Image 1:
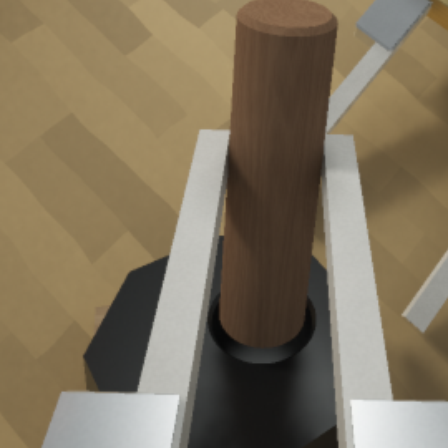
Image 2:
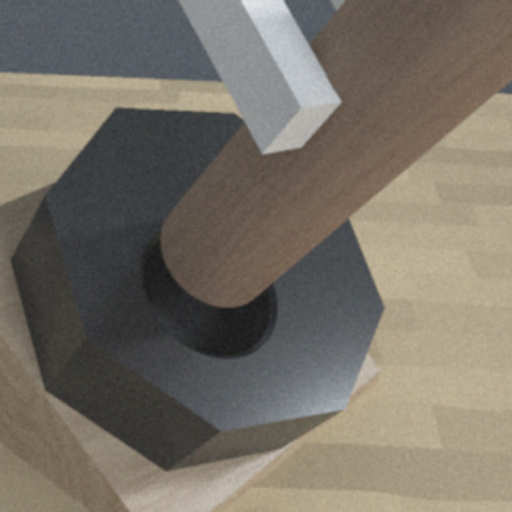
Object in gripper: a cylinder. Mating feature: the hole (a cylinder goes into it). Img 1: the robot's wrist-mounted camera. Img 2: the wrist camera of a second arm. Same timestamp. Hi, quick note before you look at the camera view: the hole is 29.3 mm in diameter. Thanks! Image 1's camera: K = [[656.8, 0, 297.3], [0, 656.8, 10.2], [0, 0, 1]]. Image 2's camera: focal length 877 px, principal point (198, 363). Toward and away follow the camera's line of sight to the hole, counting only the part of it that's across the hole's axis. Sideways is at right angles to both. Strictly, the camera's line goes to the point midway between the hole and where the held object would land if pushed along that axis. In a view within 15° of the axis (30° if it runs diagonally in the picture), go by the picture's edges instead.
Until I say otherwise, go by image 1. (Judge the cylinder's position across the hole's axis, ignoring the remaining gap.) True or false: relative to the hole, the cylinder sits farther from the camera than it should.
False
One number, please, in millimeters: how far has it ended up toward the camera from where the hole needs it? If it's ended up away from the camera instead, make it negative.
+5 mm
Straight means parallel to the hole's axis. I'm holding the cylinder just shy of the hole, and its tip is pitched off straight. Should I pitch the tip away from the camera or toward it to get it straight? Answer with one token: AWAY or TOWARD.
AWAY
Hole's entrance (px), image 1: (262, 316)
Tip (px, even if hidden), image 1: (261, 317)
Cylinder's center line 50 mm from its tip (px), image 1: (274, 165)
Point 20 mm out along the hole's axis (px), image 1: (264, 263)
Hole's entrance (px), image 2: (211, 288)
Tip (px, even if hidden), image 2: (212, 255)
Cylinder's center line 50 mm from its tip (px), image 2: (356, 109)
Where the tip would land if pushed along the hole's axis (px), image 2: (201, 268)
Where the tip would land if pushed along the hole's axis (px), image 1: (261, 330)
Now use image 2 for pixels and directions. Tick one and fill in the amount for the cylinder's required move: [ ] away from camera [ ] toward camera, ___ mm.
Toward camera, 2 mm
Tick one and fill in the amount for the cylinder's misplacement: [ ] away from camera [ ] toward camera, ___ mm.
Away from camera, 2 mm
